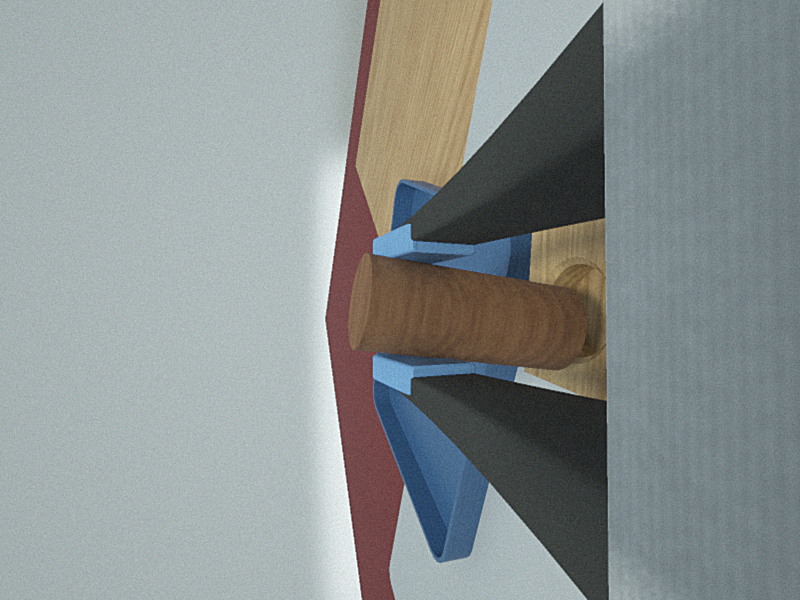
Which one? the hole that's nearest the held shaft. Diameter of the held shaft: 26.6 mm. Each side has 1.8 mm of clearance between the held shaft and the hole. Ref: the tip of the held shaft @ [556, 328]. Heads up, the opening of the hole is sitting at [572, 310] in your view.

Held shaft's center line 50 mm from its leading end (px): [407, 307]
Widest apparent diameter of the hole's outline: 94 px
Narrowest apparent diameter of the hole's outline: 66 px
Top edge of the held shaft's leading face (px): [559, 287]
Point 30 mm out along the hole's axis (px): [490, 310]
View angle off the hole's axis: 49.6 degrees
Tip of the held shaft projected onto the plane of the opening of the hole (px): [573, 328]
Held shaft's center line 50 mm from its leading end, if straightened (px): [407, 330]

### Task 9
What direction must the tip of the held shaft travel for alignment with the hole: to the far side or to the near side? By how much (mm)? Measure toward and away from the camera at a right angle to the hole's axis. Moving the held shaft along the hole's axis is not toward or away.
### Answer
Far side, 0.2 mm

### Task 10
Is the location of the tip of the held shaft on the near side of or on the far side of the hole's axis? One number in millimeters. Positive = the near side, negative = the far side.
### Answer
0.2

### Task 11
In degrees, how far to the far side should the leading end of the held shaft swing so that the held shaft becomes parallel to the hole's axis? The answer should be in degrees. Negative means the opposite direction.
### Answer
0.3

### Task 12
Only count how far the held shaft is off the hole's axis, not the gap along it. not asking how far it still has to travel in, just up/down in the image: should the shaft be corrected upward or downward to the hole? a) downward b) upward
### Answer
b

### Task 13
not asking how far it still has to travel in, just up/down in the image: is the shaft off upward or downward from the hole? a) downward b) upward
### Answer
a
